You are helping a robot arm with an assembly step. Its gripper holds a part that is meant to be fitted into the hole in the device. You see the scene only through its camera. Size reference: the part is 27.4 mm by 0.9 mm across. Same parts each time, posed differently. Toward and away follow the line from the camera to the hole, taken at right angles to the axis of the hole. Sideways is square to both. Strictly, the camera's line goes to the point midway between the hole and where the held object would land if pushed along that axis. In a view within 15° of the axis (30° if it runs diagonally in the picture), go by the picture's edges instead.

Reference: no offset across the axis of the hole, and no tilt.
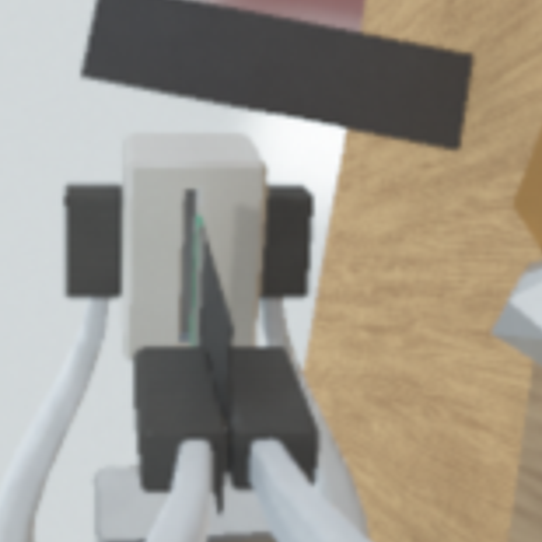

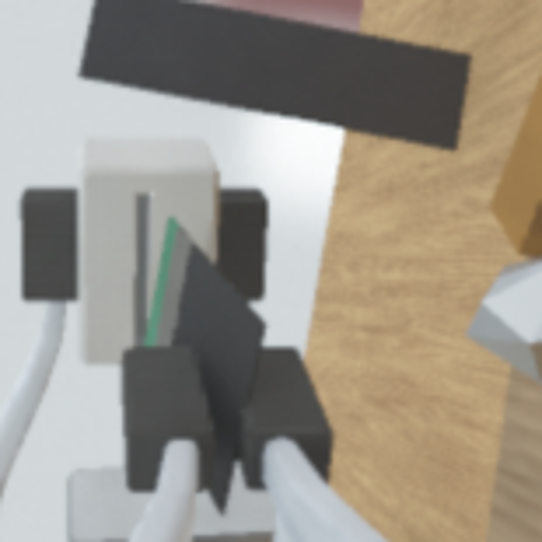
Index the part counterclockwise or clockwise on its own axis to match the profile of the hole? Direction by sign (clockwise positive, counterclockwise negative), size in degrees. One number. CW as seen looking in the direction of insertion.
-8
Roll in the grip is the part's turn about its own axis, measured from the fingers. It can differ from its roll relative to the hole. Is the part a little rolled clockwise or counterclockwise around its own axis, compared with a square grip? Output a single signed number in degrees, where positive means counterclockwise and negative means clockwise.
-9
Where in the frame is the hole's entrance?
(142, 272)
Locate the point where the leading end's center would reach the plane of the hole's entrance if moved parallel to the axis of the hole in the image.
(151, 265)
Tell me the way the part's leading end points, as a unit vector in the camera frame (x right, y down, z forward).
[-0.28, -0.33, 0.90]

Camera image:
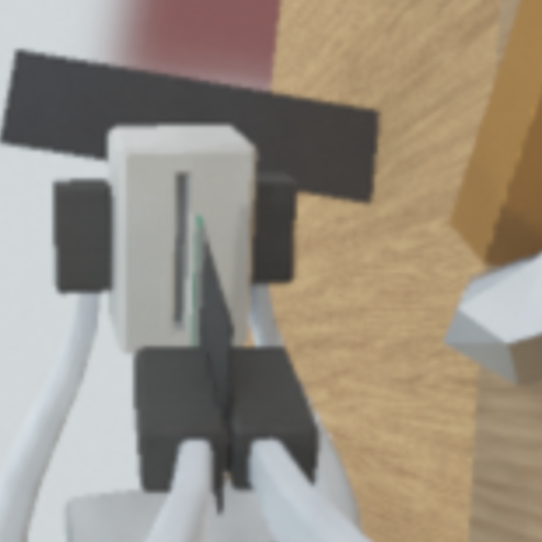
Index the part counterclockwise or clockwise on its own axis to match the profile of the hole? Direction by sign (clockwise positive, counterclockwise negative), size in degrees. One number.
0
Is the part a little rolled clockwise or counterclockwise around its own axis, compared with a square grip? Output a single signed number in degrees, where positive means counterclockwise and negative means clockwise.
0
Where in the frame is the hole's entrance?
(182, 254)
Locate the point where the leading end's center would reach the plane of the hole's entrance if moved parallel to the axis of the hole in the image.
(179, 266)
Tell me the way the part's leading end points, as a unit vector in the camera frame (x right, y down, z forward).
[-0.04, -0.34, 0.94]
